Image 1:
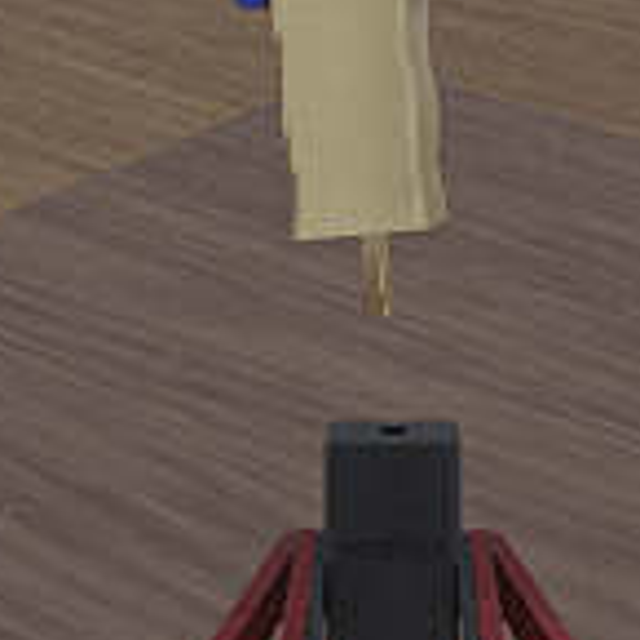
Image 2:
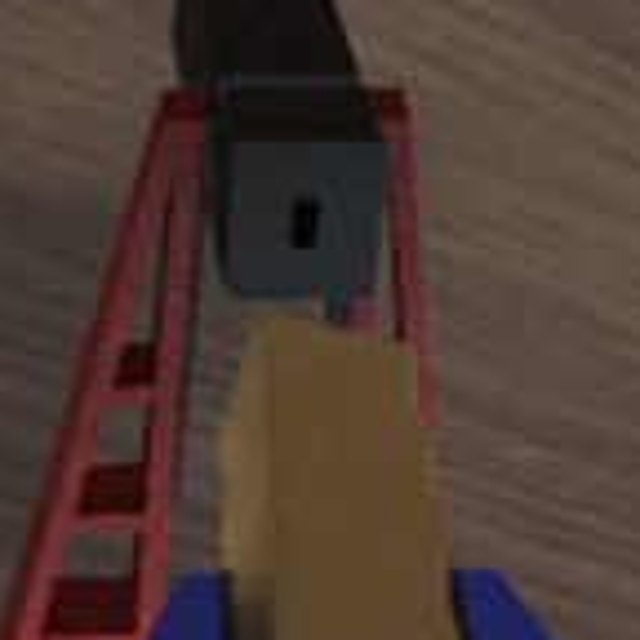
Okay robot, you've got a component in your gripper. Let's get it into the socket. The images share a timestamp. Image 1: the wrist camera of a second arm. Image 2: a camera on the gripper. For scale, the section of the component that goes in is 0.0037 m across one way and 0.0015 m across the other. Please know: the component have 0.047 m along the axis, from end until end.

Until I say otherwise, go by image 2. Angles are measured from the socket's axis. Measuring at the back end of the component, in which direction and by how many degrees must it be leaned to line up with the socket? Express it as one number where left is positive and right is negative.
-6°
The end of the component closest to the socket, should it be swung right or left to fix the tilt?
It should be swung left.
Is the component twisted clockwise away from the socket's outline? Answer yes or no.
Yes
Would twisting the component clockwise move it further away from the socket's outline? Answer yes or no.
Yes
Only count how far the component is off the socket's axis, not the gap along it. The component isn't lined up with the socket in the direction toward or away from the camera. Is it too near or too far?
Too far
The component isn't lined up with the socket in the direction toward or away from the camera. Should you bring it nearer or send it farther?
Nearer
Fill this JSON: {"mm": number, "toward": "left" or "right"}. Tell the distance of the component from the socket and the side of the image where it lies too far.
{"mm": 2, "toward": "left"}
